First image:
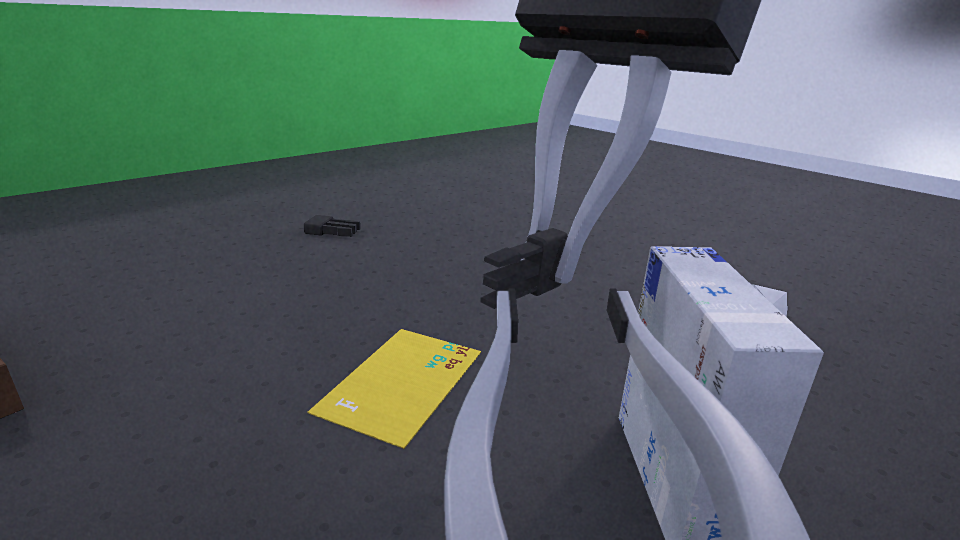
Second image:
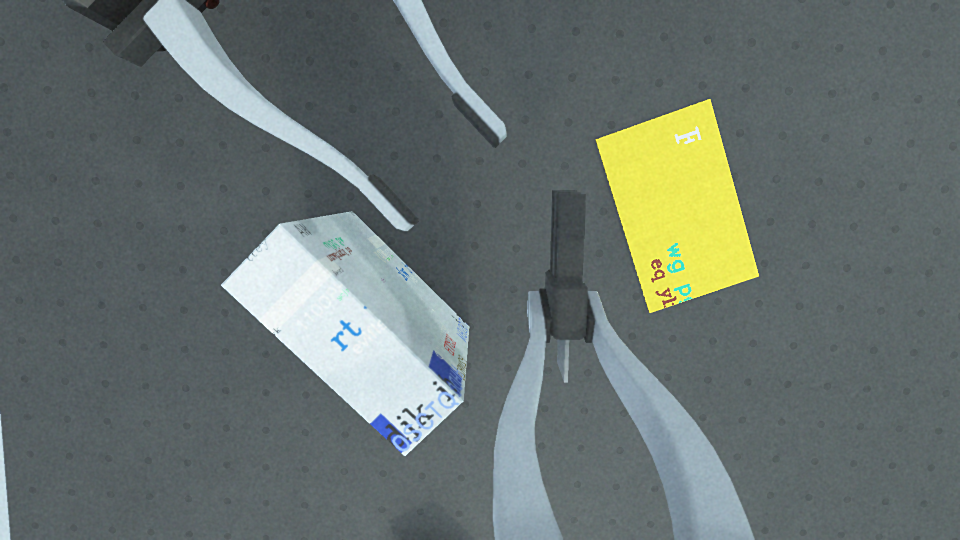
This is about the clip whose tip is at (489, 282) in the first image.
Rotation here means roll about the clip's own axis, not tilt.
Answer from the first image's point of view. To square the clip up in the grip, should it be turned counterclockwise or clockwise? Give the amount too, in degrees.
1° counterclockwise

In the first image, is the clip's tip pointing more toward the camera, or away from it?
toward
